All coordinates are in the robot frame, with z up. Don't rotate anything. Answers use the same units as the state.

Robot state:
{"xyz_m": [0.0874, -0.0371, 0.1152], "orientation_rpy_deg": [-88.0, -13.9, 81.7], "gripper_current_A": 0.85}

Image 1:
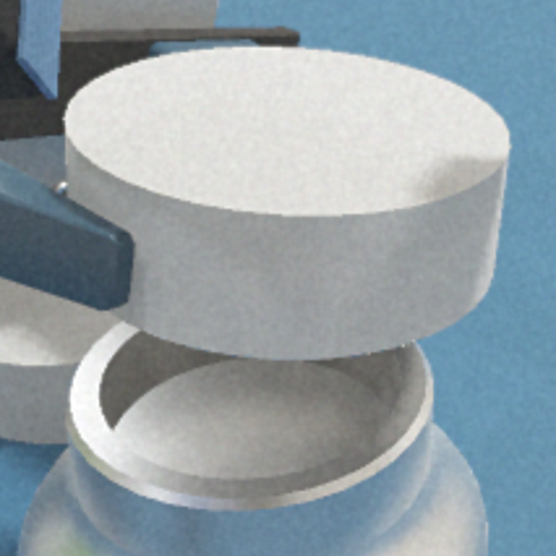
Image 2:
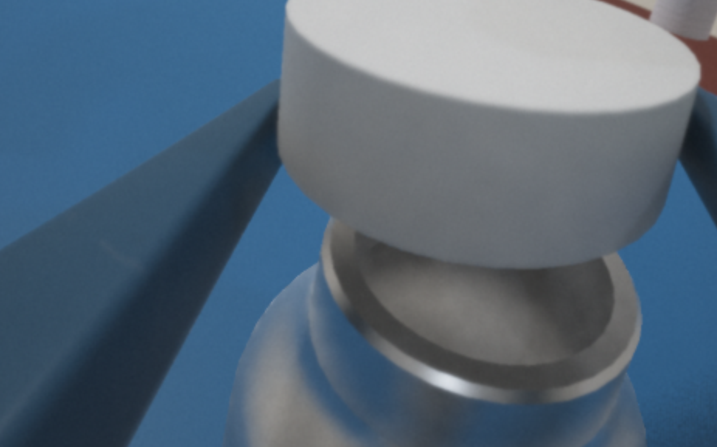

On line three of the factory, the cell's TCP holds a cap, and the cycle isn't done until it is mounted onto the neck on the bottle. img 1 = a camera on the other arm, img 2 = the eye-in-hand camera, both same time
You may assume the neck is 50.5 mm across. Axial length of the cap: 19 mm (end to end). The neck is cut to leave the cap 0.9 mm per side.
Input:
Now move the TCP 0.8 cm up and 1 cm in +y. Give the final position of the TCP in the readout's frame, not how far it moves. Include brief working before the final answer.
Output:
Now at [0.0874, -0.0371, 0.1152]
Move by [0.0000, 0.0100, 0.0080]
x: 0.0874 + 0.0000 = 0.0874
y: -0.0371 + 0.0100 = -0.0271
z: 0.1152 + 0.0080 = 0.1232
So: [0.0874, -0.0271, 0.1232]

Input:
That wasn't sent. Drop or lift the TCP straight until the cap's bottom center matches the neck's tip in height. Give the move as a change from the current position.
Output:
[0.0000, 0.0000, -0.0186]
